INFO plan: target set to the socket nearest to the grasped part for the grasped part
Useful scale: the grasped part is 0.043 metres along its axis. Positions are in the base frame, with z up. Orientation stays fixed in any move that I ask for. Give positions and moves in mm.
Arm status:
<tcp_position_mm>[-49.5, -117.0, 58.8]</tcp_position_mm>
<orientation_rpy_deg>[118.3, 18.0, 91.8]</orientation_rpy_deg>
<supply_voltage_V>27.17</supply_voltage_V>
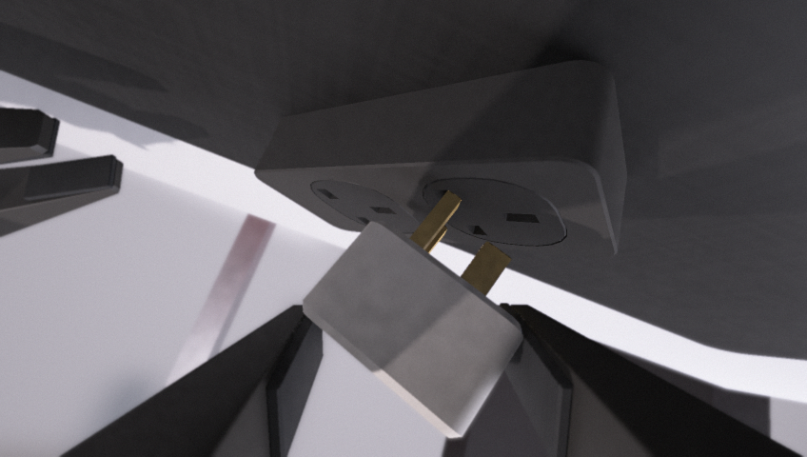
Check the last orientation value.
[118.3, 18.0, 91.8]
